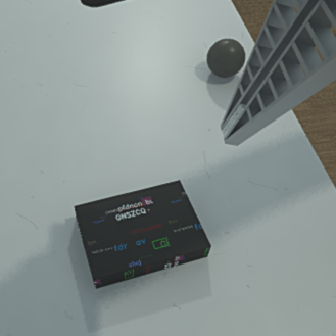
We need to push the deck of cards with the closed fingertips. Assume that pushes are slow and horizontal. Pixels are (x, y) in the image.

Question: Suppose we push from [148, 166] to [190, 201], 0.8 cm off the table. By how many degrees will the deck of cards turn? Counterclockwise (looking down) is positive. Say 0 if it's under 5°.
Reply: -23
